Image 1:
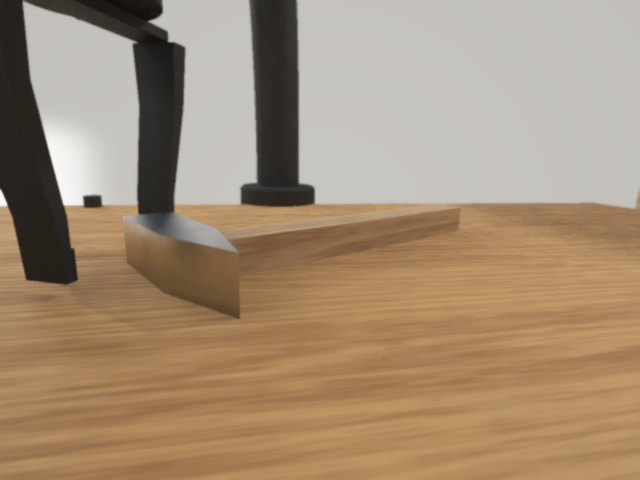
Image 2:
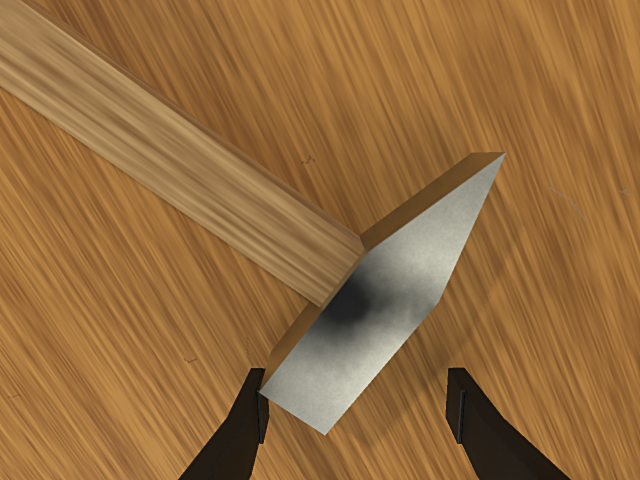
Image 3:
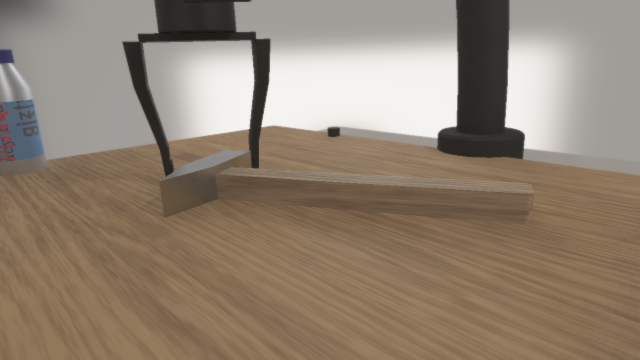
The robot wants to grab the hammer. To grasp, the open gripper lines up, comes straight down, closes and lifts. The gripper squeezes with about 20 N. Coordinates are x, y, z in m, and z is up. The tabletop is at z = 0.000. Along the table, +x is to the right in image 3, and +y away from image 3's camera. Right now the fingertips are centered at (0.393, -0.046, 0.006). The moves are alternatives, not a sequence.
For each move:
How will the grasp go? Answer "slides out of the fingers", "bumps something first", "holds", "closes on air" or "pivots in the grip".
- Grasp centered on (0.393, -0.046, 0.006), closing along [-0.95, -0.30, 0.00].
slides out of the fingers
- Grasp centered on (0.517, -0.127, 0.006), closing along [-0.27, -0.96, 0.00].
pivots in the grip
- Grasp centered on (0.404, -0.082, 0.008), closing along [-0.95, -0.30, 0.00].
holds
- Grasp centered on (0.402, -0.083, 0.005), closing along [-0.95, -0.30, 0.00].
holds
